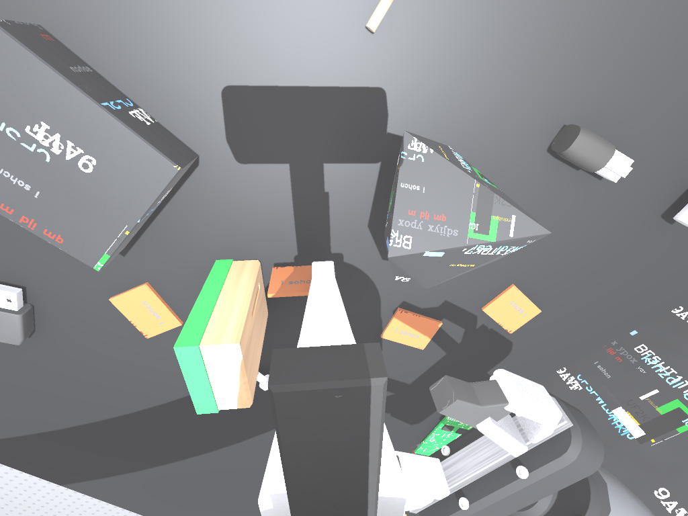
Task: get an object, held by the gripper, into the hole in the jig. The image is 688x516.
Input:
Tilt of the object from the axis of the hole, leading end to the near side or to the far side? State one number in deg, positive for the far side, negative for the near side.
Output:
0
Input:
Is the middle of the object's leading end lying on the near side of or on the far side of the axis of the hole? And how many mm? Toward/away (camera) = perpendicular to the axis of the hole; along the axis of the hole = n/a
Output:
Unclear from this view: probably between 0 mm and 11 mm to the far side. A closer look or another angle would help.
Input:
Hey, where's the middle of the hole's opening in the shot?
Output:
(256, 300)
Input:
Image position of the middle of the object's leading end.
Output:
(270, 281)
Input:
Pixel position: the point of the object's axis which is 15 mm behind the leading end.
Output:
(300, 280)
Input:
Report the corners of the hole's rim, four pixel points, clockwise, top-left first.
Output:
(259, 283), (259, 288), (252, 319), (251, 314)
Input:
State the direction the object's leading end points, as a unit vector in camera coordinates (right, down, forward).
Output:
[-1.00, 0.05, -0.06]
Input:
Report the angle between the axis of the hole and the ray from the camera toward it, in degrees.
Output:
79
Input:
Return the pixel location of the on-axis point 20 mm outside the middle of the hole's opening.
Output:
(297, 298)
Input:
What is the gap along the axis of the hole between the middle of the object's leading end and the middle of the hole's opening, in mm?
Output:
7
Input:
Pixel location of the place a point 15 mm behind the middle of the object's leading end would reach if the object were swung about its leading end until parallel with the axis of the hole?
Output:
(300, 279)
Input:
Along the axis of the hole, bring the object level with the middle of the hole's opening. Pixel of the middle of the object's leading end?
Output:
(256, 282)
